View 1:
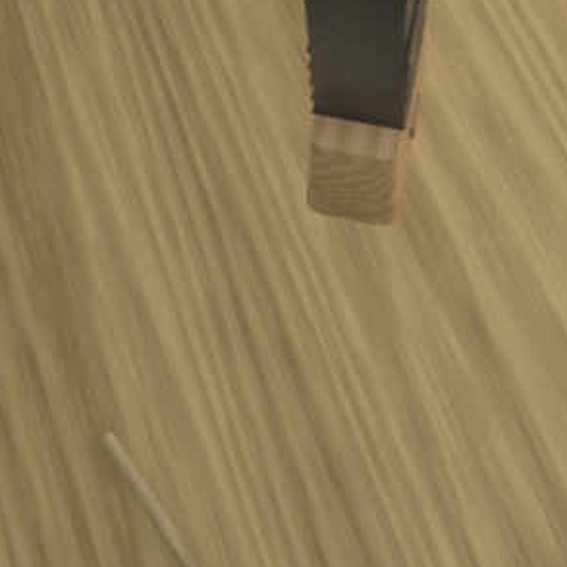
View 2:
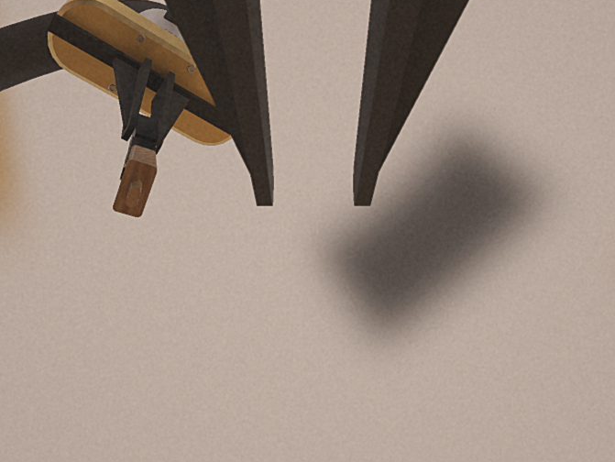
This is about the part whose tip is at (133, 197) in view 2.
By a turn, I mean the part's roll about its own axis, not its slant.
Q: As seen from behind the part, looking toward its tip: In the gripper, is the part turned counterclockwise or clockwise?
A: Clockwise
